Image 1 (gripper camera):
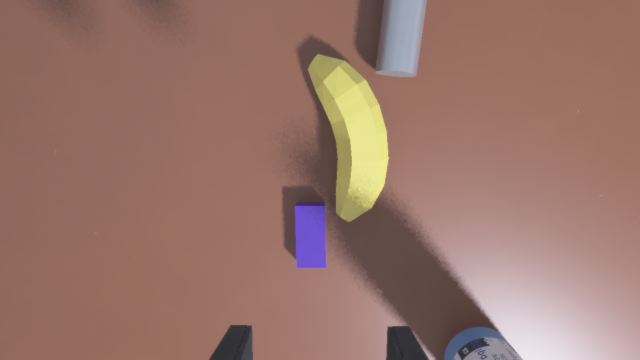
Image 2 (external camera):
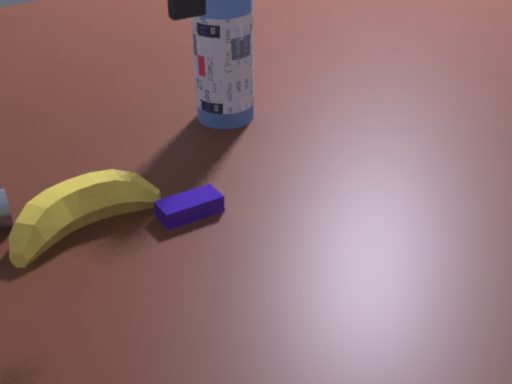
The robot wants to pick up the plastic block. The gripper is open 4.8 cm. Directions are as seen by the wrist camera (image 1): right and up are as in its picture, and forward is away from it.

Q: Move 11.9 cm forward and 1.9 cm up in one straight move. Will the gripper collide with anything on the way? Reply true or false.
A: false

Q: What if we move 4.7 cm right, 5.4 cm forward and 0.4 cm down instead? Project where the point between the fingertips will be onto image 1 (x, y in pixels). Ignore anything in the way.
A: [413, 312]

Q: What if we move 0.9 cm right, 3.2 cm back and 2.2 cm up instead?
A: [350, 325]
